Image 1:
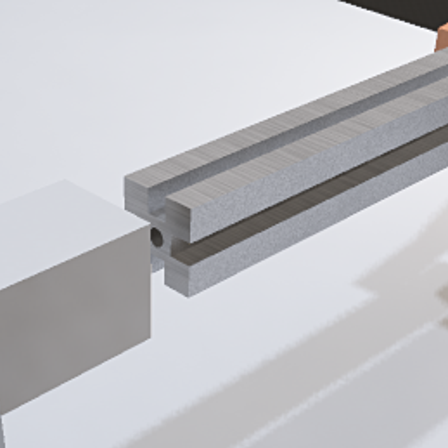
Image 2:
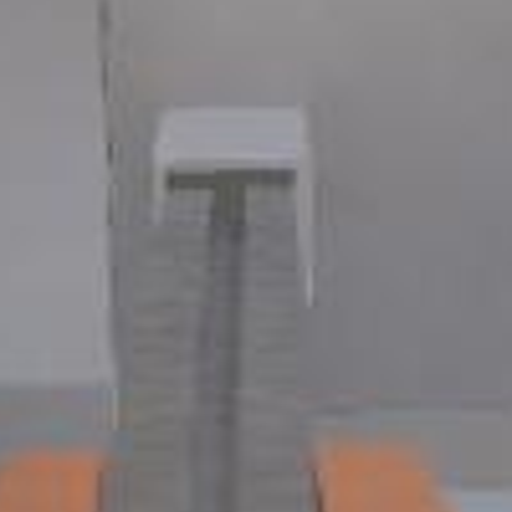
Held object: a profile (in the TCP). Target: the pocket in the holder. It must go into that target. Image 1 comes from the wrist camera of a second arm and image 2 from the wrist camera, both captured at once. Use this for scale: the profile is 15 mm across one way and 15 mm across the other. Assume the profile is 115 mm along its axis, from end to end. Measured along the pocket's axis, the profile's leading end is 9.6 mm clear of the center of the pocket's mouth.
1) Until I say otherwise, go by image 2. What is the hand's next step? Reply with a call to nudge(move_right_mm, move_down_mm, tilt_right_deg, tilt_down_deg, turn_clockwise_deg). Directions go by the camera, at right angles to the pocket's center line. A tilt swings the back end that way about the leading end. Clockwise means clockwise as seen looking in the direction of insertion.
nudge(0.0, 0.0, 0, 0, 0)

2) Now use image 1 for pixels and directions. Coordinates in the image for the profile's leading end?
[156, 237]

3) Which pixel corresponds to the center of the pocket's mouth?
[110, 258]

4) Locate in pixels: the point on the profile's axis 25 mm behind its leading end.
[263, 189]

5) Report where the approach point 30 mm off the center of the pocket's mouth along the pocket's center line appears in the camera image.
[244, 197]

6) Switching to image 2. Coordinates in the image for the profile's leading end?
[231, 250]

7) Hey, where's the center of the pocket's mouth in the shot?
[232, 232]

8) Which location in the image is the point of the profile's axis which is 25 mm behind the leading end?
[227, 306]

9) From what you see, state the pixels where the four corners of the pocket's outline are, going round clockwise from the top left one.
[166, 171], [294, 168], [296, 292], [170, 294]

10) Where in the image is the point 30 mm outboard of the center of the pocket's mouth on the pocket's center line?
[228, 294]

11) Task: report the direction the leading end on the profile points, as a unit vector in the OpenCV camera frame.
[0.04, -0.25, 0.97]

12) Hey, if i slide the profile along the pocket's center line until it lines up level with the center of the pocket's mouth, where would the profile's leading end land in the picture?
[232, 232]

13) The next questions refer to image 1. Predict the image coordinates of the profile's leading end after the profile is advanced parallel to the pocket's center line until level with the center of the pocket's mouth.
[110, 258]

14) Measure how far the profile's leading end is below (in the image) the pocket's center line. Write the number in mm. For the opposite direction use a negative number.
0

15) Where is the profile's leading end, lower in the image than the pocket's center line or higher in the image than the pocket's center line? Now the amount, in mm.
0 mm
